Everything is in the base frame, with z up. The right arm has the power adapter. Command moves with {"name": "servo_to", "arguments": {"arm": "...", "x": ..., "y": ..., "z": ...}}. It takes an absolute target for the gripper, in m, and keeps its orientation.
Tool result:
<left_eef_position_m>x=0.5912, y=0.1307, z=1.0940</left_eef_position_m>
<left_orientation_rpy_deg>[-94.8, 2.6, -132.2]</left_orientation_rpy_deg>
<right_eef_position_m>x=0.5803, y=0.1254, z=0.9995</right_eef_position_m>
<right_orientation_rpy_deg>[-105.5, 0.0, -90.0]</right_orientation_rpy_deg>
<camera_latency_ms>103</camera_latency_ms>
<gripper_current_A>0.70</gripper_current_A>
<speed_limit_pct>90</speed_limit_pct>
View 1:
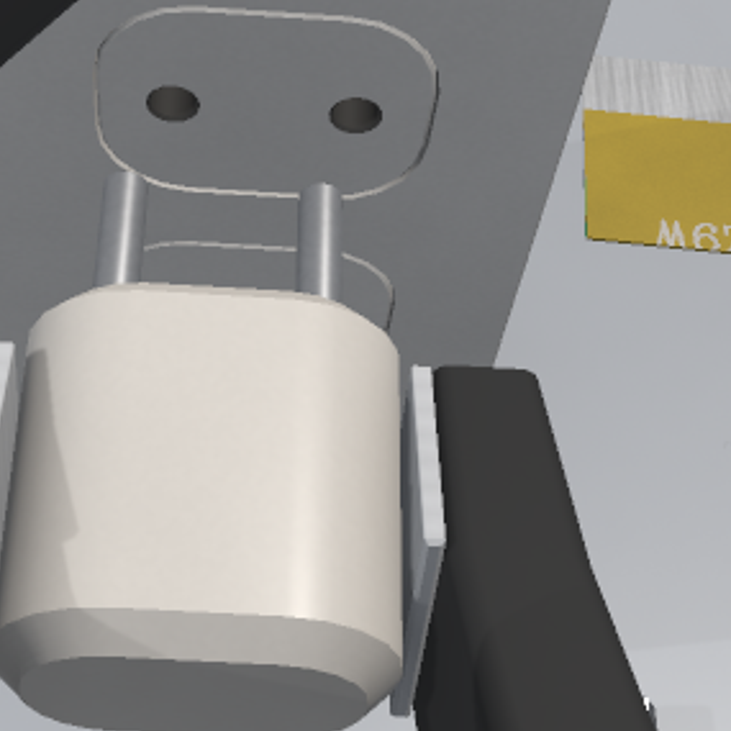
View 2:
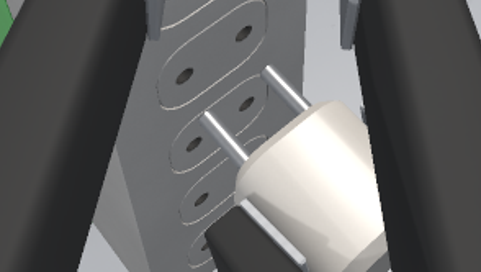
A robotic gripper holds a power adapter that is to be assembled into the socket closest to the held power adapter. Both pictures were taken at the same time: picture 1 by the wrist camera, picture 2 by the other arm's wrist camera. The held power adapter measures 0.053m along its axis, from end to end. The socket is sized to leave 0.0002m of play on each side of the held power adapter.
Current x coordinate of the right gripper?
0.5803
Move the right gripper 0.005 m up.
{"name": "servo_to", "arguments": {"arm": "right", "x": 0.5803, "y": 0.1254, "z": 1.0045}}
